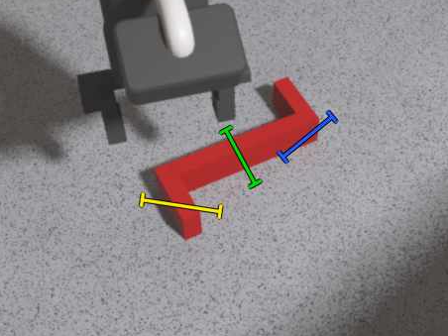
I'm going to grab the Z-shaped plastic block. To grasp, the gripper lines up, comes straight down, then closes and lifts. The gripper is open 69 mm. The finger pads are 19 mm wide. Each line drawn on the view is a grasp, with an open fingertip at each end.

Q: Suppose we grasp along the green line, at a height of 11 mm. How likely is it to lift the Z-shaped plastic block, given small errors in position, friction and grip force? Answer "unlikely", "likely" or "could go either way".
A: likely
